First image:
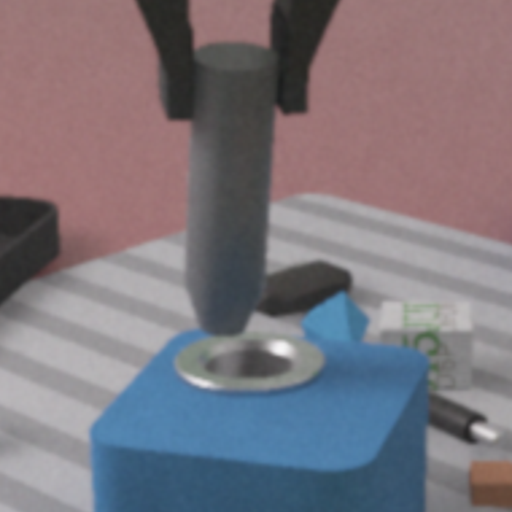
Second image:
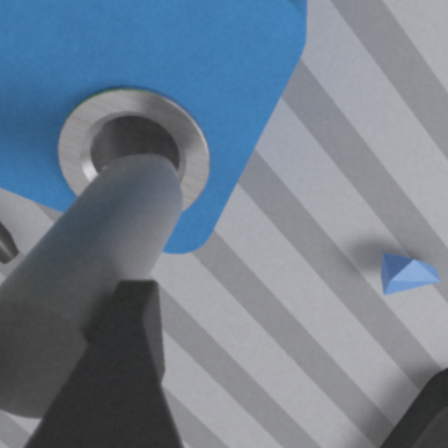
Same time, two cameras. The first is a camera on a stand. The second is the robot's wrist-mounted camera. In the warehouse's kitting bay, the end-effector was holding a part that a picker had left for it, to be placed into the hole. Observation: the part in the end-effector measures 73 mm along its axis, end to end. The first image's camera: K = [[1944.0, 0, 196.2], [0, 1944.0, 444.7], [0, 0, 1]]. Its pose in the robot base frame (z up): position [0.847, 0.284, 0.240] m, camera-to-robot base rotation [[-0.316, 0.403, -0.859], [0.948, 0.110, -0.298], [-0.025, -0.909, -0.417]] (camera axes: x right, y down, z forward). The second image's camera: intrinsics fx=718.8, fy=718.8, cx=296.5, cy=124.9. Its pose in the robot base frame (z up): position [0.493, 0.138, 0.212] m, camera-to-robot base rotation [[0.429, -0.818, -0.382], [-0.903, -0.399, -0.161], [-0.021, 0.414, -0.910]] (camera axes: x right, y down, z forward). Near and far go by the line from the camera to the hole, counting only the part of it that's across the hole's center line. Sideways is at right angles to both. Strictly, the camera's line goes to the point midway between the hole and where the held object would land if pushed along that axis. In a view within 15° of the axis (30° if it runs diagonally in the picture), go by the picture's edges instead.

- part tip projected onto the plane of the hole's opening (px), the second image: (160, 158)
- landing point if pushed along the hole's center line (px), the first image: (223, 361)
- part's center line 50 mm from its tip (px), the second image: (80, 282)

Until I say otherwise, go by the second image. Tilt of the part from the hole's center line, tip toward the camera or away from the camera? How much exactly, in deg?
away, 4 deg
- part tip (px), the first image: (222, 326)
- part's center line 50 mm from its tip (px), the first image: (231, 145)
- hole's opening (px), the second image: (133, 159)
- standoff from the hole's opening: 9.9 mm

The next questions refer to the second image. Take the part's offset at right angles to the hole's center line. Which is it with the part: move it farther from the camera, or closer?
Move it farther from the camera, 3.5 mm.

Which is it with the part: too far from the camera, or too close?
Too close to the camera, 3.5 mm.
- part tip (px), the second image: (152, 177)

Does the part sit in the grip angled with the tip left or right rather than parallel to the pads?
right
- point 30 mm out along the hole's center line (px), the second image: (102, 222)

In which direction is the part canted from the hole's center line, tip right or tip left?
right

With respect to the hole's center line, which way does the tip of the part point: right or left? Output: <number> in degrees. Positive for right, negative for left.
5
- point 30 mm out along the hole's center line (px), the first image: (248, 250)
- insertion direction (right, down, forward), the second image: [0.02, -0.41, 0.91]
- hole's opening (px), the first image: (249, 358)
